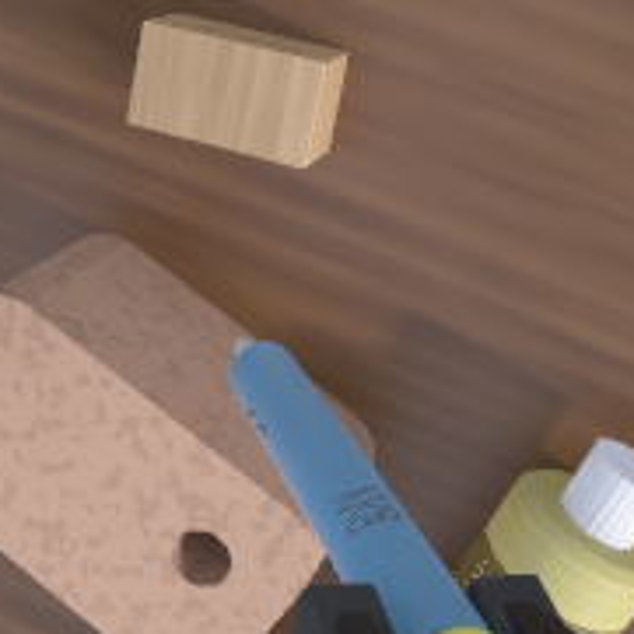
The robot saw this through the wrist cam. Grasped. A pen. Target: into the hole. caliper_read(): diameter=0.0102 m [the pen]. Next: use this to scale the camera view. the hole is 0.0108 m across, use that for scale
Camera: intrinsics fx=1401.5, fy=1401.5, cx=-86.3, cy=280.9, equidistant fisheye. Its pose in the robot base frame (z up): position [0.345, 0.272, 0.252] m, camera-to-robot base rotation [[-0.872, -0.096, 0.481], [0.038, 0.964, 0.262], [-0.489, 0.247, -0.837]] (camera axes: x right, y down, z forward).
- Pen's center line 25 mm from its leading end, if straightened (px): [190, 390]
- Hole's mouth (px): [201, 558]
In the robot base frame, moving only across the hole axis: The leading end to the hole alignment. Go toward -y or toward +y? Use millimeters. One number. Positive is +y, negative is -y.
39.7
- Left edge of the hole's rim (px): [171, 552]
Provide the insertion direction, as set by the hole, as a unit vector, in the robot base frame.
[0.00, 0.00, -1.00]
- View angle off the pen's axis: 23°
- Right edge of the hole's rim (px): [231, 565]
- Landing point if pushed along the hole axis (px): [240, 339]
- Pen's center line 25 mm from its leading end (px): [277, 397]
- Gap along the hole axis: 0.4 mm
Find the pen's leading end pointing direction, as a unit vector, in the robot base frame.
[0.49, -0.02, -0.87]
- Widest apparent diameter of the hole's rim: 63 px
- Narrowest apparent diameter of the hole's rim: 54 px
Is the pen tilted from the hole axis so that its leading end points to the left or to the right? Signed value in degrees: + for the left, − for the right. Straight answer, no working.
29
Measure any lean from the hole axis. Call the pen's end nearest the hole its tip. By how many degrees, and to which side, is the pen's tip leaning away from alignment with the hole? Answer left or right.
29 degrees, left
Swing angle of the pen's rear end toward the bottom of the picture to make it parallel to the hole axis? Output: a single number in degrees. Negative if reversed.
0
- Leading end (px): [239, 340]
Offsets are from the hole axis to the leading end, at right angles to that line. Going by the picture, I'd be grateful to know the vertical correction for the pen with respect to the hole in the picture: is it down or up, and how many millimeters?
Down, 39.9 mm
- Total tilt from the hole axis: 29°
